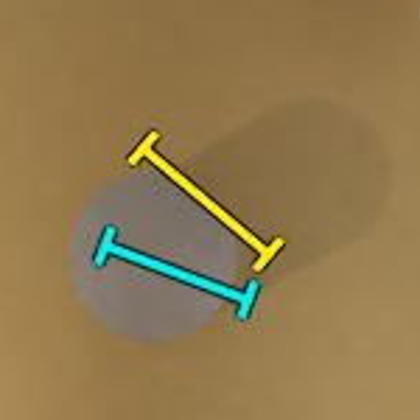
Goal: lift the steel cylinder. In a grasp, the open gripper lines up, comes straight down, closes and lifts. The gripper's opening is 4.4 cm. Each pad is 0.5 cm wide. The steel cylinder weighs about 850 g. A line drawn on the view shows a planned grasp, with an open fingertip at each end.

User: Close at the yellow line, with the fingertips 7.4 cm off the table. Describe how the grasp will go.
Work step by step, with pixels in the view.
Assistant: Open fingertips: (143, 148) and (268, 254)
Way in: clear.
Between the pads: nothing. They close 0.8 cm short of it.
Answer: The fingers miss it, and close on air.
